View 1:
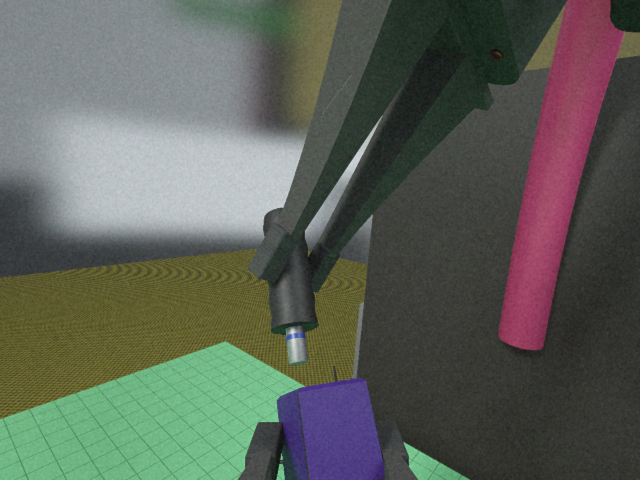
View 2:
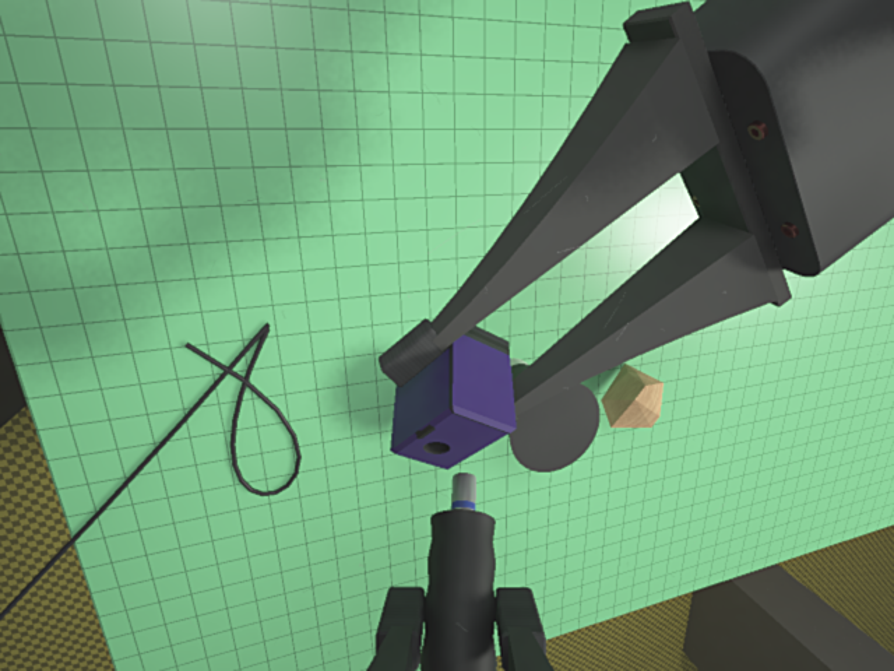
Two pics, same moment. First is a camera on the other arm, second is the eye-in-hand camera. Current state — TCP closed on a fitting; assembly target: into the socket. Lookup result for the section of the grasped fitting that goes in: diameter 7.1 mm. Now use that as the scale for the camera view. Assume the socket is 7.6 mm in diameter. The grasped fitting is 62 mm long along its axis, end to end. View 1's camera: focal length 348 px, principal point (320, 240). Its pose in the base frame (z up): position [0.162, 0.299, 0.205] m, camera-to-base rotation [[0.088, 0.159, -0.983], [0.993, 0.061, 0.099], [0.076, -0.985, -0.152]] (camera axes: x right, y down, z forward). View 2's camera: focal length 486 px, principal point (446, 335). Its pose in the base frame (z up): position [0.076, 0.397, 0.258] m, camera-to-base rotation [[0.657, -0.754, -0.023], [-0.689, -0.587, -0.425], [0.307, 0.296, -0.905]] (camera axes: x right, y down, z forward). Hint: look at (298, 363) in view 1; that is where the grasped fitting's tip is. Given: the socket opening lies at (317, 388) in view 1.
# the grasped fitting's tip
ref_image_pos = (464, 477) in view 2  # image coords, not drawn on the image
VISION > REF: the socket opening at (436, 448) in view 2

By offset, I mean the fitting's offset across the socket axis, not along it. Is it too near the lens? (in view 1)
Yes
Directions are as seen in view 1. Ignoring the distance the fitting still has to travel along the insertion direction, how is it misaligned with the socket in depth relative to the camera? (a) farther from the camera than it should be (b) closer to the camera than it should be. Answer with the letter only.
b
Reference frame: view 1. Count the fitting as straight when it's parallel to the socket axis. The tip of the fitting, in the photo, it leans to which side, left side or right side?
left
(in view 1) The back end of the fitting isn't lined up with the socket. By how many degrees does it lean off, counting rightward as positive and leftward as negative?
+2°
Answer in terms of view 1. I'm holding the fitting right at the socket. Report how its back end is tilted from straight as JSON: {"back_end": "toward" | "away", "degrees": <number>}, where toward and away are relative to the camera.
{"back_end": "away", "degrees": 2}
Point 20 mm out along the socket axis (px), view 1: (309, 333)
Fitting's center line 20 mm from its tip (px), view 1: (292, 310)
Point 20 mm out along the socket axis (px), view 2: (435, 513)
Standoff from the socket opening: 9 mm
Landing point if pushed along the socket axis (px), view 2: (464, 449)
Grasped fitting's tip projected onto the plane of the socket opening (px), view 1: (302, 390)
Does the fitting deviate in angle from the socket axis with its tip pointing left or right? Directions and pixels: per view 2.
Right
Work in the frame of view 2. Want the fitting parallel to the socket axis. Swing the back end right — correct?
Yes
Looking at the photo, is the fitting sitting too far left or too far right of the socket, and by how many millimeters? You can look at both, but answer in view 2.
Too far right, 8 mm
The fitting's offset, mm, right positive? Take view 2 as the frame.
8 mm
